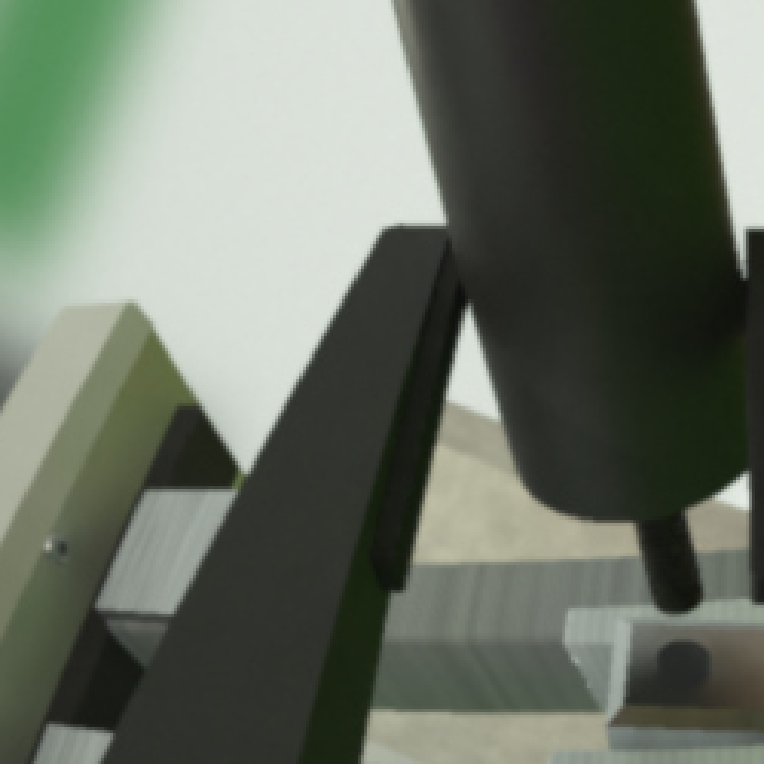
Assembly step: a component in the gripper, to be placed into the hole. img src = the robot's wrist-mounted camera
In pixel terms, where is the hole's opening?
[683, 664]
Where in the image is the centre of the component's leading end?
[679, 598]
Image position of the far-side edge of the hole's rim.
[682, 639]
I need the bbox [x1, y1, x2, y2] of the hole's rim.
[653, 639, 712, 689]
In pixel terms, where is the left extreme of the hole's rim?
[653, 665]
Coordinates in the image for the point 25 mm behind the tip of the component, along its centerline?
[638, 430]
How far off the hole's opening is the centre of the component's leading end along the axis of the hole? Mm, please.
7 mm
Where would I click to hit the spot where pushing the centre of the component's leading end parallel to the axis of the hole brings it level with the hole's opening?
[680, 630]
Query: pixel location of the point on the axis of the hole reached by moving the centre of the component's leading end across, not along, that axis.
[681, 633]
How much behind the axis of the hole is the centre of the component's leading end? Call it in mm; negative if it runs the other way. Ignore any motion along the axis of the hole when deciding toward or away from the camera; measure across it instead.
5
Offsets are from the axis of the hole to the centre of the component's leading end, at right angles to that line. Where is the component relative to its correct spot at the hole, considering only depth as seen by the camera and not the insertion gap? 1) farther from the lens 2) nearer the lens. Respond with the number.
1
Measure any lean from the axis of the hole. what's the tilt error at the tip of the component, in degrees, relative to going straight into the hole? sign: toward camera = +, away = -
+12.5°
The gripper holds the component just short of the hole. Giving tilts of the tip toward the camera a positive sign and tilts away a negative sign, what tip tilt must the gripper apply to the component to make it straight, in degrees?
-12.5°
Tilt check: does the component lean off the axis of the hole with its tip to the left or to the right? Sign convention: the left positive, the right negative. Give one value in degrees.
-8.0
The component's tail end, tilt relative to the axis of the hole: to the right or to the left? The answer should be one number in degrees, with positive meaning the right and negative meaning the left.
-8.0
